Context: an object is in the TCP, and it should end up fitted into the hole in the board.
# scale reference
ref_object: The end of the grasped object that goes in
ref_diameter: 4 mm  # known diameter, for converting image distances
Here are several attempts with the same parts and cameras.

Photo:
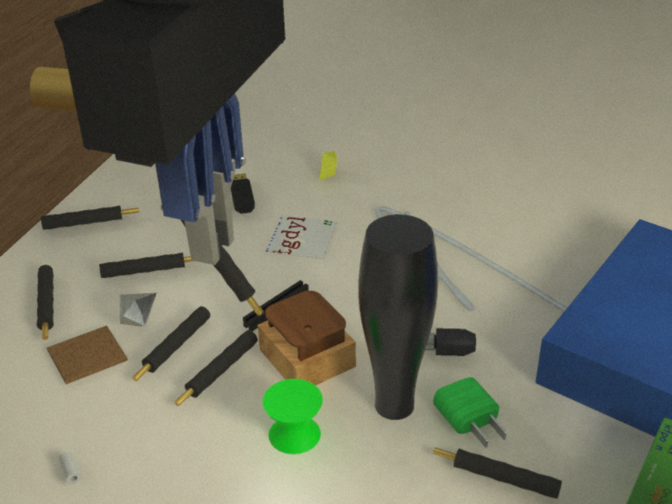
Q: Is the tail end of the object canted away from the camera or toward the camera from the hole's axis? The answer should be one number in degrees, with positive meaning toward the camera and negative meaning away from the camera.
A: -16
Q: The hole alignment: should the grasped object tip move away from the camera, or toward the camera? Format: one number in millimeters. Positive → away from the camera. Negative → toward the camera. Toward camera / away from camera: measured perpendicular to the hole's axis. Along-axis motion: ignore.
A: 18.4

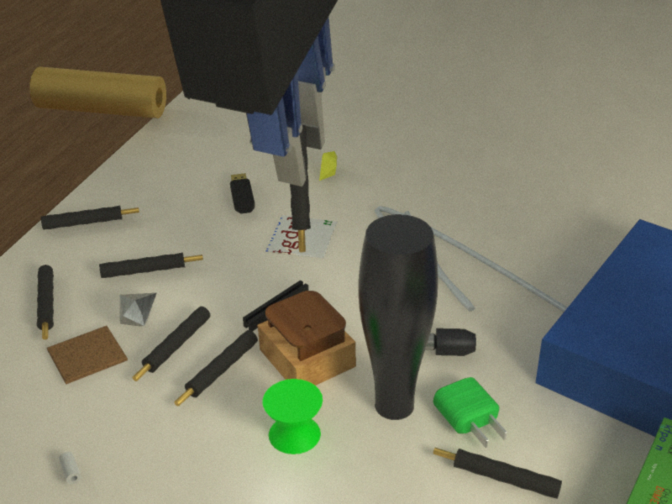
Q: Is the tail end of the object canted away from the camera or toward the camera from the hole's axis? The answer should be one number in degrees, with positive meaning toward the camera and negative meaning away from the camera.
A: -28
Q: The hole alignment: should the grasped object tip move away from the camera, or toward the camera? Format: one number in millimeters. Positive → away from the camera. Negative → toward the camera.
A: 0.2

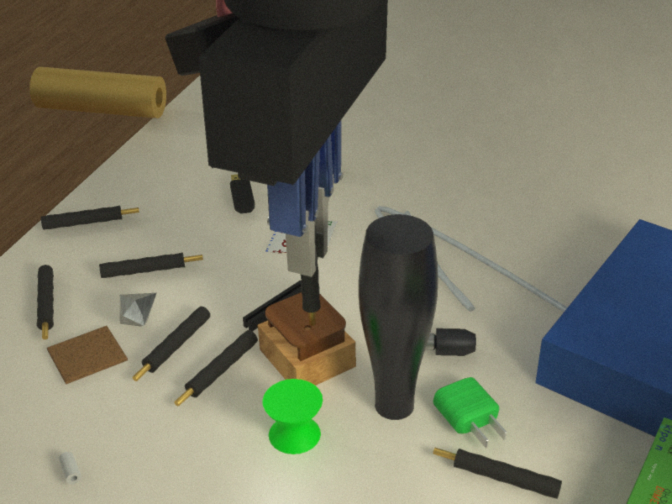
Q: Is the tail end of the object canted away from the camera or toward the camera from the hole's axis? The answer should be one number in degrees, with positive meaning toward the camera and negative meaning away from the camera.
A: -1
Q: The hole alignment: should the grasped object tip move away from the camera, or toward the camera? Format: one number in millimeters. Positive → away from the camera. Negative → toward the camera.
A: 3.5

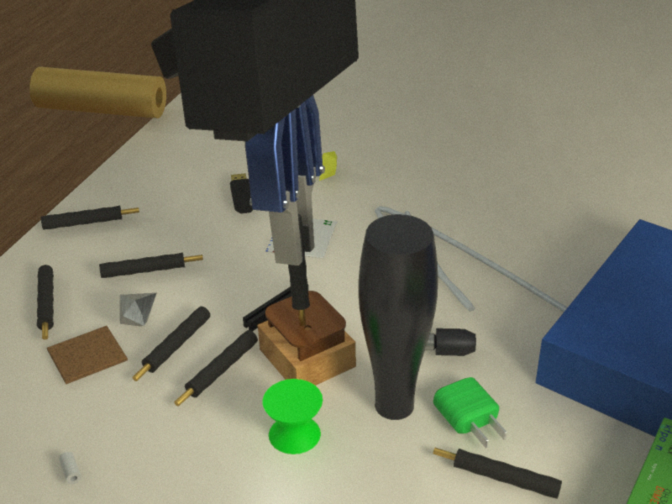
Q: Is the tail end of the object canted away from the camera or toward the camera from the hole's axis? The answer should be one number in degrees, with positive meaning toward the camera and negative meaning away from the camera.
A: -12
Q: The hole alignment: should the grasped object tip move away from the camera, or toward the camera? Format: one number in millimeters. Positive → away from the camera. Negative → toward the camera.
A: -1.2

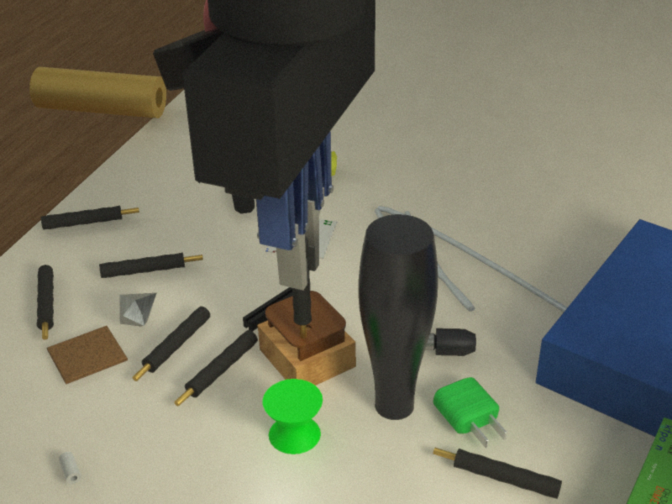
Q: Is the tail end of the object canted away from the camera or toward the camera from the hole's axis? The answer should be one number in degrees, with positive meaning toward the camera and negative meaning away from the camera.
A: 0
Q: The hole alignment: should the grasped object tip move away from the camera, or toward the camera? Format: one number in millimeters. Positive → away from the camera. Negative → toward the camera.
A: 8.6

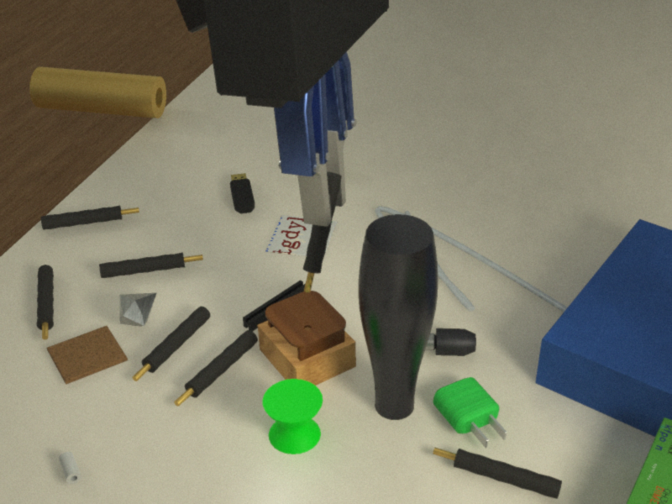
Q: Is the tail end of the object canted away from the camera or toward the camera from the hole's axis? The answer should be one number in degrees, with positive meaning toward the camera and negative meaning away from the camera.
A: -21
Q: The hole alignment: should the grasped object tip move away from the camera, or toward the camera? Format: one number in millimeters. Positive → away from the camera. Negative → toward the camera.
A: 0.8
